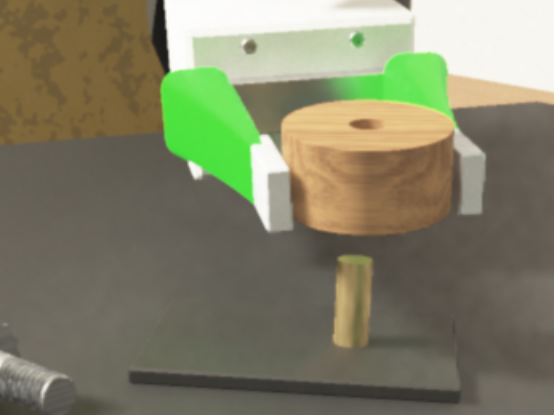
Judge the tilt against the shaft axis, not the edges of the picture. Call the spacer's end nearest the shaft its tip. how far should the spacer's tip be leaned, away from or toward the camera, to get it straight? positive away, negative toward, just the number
-8°
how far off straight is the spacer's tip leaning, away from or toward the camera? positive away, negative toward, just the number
+8°
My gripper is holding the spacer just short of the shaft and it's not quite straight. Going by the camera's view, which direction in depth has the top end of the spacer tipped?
Toward the camera
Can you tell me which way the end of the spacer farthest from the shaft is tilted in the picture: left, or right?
Left
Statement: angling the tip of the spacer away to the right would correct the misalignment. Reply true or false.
false
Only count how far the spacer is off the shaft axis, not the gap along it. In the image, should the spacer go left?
Yes
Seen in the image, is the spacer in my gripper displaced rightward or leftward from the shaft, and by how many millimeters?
Rightward, 2.3 mm
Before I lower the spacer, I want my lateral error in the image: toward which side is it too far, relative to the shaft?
The right.
